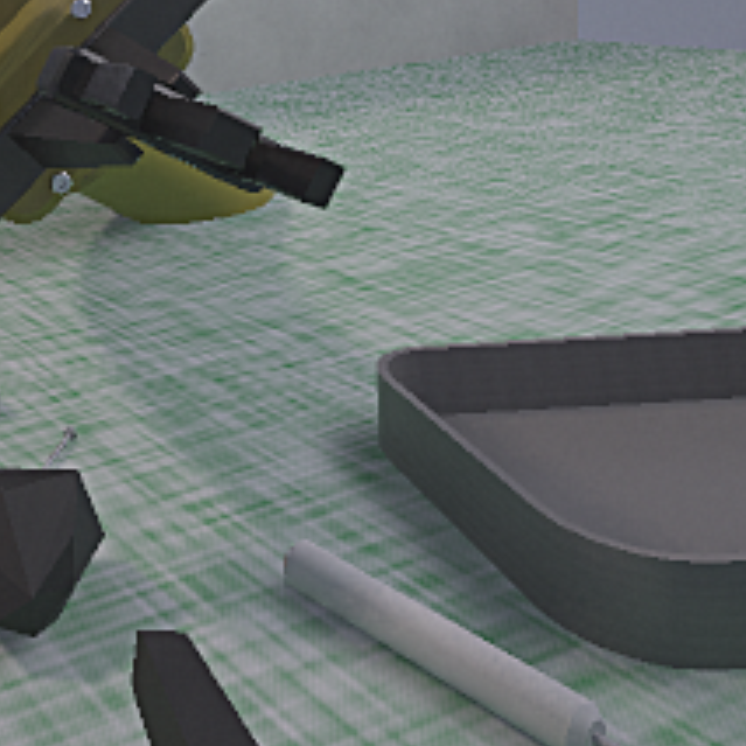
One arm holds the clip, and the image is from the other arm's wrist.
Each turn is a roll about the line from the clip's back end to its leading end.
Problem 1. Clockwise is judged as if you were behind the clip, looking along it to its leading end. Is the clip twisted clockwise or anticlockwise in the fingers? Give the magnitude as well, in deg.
Clockwise, 17.8°
